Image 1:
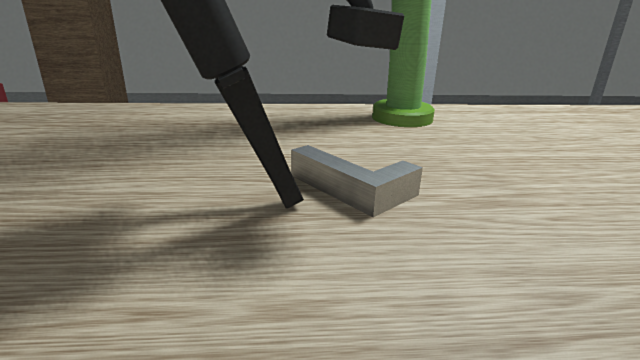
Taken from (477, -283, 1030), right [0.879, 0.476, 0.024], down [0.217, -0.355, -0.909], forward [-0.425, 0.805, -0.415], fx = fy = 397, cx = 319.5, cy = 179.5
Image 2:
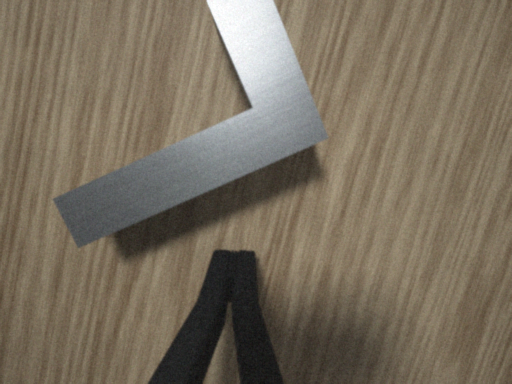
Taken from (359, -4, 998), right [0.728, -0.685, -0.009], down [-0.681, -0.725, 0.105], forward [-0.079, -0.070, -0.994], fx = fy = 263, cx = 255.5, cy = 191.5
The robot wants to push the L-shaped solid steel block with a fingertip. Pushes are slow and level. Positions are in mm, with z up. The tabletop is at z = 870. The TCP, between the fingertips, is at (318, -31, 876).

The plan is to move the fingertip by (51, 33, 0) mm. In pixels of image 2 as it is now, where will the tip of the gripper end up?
(265, 138)

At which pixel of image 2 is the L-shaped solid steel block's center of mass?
(212, 138)

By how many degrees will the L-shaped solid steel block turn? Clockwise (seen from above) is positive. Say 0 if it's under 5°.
-15

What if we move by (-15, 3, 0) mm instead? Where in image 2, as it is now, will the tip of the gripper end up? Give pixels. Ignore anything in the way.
(208, 278)

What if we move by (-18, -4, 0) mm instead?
(213, 293)
